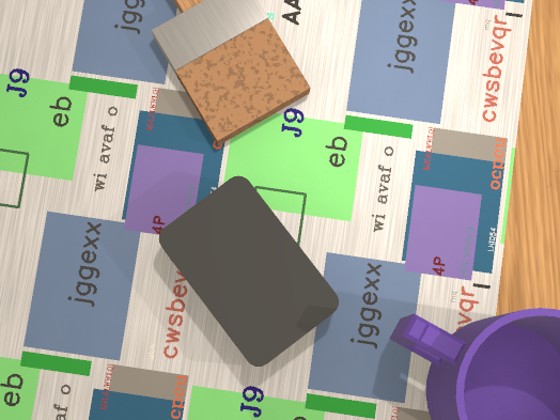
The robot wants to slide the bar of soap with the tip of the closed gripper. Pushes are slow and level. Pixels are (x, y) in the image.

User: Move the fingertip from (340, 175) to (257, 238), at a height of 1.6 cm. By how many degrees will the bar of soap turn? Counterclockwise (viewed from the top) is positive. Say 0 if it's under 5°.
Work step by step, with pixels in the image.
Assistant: In the image, it goes mostly left.
The center of mass is at (248, 272).
The push's line passes above the center of mass.
Pushing left, above the center of mass, turns it counterclockwise.
Answer: 15
